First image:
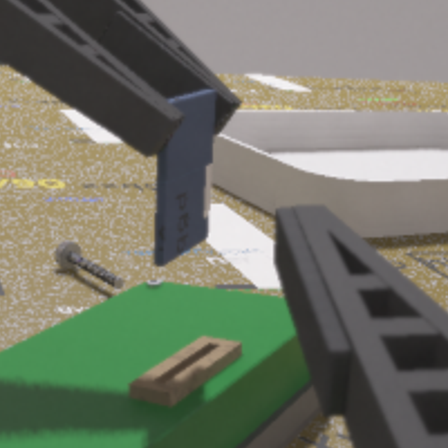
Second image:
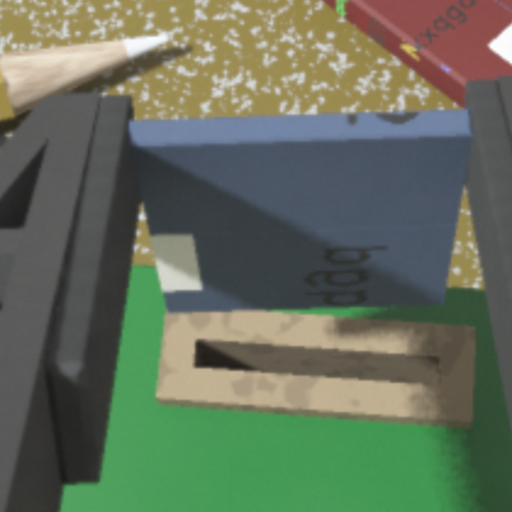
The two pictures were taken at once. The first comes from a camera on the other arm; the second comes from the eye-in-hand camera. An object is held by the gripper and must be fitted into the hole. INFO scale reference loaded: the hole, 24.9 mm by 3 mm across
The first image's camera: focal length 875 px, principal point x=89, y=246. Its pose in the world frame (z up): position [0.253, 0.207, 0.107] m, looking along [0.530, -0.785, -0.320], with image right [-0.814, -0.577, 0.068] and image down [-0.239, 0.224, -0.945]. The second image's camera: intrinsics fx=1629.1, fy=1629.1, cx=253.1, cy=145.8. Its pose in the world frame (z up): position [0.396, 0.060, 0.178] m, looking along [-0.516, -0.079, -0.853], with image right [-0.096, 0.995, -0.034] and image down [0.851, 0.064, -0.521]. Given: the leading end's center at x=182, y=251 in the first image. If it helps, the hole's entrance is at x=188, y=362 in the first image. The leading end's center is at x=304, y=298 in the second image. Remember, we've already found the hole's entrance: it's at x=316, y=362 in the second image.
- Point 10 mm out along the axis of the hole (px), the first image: x=186, y=317
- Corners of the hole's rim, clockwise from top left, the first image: x=151, y=381, x=209, y=342, x=221, y=344, x=164, y=383
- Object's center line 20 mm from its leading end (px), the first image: x=186, y=155
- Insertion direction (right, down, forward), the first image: [0.06, 0.97, 0.23]
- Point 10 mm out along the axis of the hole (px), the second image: x=315, y=335
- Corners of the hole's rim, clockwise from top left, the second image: x=195, y=338, x=440, y=356, x=439, y=385, x=192, y=367
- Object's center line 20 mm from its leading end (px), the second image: x=302, y=200
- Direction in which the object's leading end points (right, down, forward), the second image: [0.04, 0.46, 0.89]
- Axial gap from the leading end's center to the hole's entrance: 24 mm
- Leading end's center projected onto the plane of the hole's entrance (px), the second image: x=309, y=368
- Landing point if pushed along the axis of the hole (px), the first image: x=186, y=360
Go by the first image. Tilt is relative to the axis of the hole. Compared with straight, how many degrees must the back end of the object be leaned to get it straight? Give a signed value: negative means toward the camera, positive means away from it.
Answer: +3°
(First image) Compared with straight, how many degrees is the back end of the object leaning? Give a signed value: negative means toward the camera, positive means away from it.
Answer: -3°
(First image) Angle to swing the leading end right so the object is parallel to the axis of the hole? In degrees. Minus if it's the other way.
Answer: 4
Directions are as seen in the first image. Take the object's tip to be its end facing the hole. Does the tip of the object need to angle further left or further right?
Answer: Further right
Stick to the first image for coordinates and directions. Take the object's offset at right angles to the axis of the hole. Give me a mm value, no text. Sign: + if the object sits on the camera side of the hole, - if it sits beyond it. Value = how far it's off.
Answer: -1
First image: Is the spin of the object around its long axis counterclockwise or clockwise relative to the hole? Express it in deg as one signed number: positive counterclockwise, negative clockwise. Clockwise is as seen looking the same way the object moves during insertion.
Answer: 6
